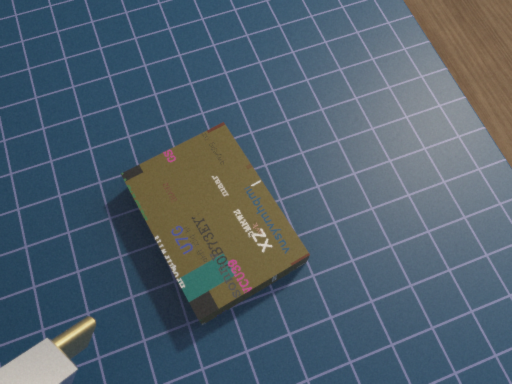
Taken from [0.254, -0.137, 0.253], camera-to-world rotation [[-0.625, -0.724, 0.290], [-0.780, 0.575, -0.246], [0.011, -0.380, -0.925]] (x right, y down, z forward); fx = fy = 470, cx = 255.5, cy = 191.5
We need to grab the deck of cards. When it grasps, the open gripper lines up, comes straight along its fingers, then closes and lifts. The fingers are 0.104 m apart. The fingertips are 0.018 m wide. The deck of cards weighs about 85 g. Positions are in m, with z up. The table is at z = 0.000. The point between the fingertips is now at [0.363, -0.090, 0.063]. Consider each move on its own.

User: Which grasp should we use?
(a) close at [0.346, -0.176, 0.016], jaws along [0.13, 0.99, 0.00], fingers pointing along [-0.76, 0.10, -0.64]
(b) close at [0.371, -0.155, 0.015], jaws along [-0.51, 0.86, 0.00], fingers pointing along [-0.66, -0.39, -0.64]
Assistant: (a)

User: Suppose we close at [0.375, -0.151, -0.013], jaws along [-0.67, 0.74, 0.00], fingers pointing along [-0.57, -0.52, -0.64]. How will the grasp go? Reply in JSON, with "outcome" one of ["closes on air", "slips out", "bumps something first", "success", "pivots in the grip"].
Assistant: {"outcome": "bumps something first"}

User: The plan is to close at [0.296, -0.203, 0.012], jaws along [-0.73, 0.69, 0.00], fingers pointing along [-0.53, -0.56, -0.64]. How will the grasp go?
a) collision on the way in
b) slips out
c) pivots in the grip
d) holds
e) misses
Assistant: b

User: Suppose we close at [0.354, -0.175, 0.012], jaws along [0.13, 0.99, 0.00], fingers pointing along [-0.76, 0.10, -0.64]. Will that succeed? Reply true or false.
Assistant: true

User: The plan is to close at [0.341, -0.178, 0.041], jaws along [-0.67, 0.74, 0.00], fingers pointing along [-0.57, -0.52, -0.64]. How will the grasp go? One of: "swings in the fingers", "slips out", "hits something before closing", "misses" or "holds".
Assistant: misses

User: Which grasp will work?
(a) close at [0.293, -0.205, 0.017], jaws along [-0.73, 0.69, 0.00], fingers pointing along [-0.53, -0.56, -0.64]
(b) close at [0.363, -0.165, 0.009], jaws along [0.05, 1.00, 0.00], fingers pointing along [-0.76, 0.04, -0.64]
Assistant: (b)

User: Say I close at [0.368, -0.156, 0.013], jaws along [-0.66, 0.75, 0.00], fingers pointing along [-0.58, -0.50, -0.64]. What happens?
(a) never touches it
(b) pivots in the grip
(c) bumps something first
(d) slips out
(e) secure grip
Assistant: d

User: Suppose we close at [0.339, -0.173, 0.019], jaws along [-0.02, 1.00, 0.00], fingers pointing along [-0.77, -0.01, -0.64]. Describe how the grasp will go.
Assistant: It's held firmly, and lifts cleanly.

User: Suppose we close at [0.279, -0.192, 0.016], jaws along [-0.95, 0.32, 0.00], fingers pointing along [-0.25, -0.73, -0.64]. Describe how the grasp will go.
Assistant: A finger hits the deck of cards on the way in.

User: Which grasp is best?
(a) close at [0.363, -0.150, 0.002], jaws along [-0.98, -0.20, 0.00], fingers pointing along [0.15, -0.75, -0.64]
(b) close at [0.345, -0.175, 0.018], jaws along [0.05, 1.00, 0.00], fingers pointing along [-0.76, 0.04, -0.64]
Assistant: (b)
